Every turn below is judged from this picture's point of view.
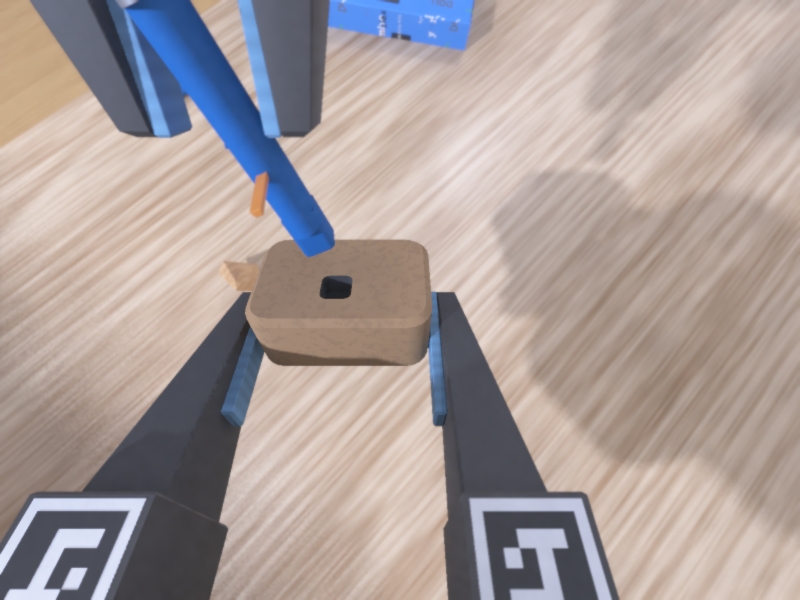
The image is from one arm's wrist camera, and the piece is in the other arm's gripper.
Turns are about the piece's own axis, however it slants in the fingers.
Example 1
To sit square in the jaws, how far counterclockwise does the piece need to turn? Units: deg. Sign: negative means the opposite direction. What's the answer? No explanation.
-10
